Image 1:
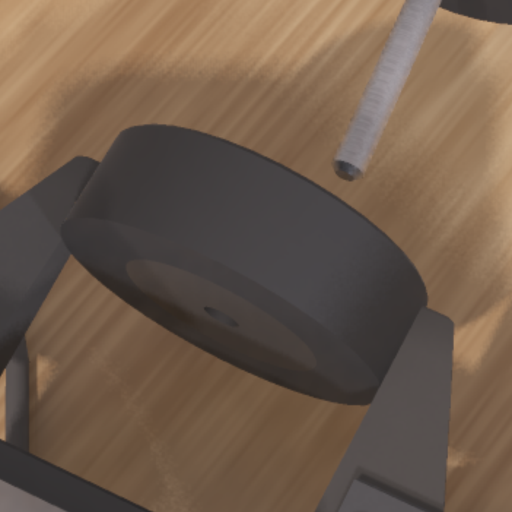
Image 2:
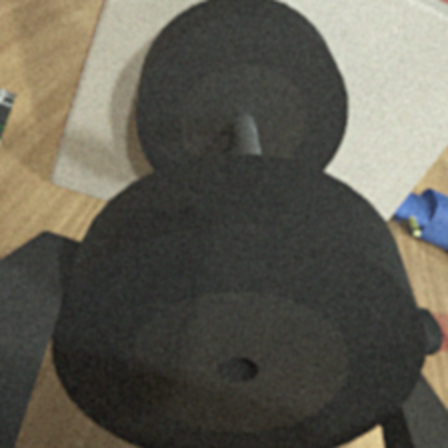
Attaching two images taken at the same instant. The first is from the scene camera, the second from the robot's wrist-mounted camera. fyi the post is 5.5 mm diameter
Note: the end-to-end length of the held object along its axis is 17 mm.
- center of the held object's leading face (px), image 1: (273, 224)
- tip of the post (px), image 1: (344, 175)
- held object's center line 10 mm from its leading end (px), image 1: (242, 279)
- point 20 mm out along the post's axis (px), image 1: (294, 286)
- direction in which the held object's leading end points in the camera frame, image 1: [0.42, -0.84, 0.36]
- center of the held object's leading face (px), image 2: (238, 289)
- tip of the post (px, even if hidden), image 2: (266, 256)
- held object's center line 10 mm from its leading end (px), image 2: (238, 335)
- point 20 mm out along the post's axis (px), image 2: (280, 338)
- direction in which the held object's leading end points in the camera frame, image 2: [0.00, -0.64, 0.77]
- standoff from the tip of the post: 12 mm
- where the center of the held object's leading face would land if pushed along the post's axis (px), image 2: (233, 244)
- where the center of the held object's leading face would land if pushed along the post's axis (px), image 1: (303, 160)

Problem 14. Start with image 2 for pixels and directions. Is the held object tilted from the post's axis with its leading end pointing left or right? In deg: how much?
right, 4.4°

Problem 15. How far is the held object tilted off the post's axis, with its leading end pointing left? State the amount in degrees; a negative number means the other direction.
-4.4

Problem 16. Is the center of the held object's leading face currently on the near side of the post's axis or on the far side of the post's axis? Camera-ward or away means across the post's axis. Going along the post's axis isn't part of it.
near side

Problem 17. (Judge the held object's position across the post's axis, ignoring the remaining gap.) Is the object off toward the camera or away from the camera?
toward the camera

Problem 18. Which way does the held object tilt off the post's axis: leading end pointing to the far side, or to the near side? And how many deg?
far side, 1.7°

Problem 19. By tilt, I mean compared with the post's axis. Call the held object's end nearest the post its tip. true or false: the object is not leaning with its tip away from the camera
false

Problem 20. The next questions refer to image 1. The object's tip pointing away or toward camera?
toward

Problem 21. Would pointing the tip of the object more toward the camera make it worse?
Yes
